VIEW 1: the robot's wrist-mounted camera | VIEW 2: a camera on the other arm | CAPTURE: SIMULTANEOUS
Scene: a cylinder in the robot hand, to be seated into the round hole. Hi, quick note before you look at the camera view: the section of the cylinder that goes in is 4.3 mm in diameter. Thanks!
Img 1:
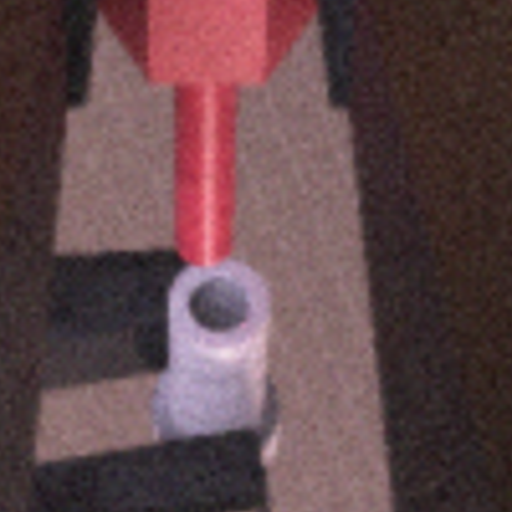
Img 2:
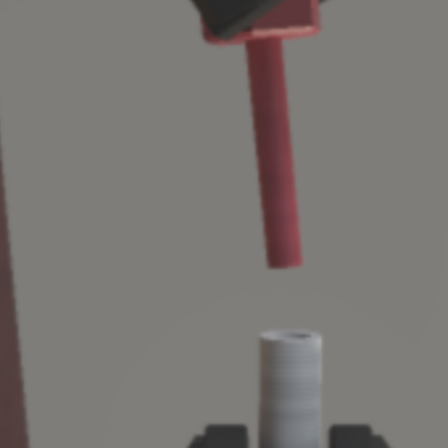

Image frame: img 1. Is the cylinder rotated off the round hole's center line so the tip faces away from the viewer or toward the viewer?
toward

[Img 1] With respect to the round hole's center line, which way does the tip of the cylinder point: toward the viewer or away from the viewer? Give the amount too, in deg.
toward, 6 deg

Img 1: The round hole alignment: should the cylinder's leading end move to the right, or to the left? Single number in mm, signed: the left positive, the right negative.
-1.3
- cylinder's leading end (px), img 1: (204, 241)
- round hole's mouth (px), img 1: (219, 302)
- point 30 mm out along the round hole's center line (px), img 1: (226, 96)
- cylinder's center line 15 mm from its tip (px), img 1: (205, 118)
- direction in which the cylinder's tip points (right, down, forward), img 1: [0.00, 0.67, 0.74]
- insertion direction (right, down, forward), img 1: [0.00, 0.58, 0.81]
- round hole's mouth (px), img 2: (290, 335)
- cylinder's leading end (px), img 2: (285, 266)
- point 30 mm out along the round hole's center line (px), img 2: (293, 82)
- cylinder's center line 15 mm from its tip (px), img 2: (272, 139)
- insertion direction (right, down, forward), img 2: [-0.01, 0.96, 0.27]
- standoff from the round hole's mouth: 8.6 mm
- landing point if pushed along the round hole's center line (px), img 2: (284, 336)
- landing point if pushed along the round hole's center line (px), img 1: (203, 295)
